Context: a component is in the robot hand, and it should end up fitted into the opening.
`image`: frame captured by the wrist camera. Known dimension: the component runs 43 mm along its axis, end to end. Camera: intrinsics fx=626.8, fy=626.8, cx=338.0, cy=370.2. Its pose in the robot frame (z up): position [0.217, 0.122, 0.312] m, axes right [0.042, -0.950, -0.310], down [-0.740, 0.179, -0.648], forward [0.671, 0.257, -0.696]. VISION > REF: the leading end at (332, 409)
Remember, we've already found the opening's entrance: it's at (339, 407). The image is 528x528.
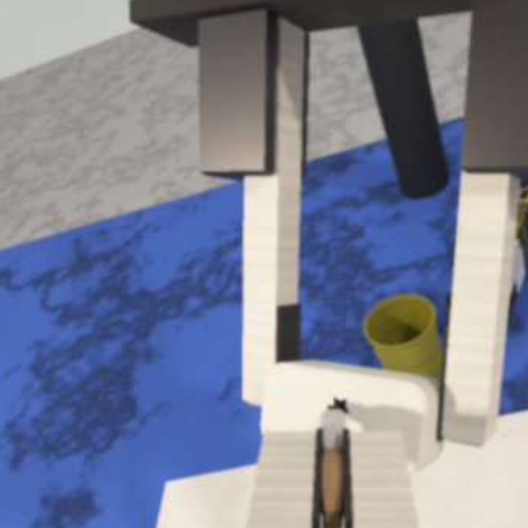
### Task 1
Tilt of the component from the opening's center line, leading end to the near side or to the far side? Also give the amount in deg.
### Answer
21° to the far side
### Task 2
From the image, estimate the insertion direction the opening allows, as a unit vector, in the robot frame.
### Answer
[0.66, -0.22, -0.72]
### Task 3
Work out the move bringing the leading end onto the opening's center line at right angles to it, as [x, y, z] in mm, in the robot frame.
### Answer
[0.0, 0.0, 0.0]
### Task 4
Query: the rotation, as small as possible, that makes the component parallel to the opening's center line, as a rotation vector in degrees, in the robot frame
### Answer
[-12, 26, -19]
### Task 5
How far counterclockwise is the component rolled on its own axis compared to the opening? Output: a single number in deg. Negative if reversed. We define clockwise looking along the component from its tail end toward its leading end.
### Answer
0
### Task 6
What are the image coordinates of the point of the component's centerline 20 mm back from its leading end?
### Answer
(332, 455)
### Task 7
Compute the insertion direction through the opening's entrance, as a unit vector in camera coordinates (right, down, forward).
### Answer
[0.46, -0.07, 0.88]
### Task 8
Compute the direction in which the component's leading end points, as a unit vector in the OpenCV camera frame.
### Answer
[-0.01, -0.43, 0.90]
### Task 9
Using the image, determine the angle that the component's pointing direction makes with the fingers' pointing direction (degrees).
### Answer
0
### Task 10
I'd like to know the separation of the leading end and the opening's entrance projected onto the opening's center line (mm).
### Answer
3.3
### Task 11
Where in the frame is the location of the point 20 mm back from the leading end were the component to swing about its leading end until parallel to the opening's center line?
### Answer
(288, 420)
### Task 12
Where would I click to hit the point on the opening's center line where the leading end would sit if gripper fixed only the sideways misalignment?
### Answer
(333, 409)
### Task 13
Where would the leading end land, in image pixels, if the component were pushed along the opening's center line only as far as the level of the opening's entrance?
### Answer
(339, 407)
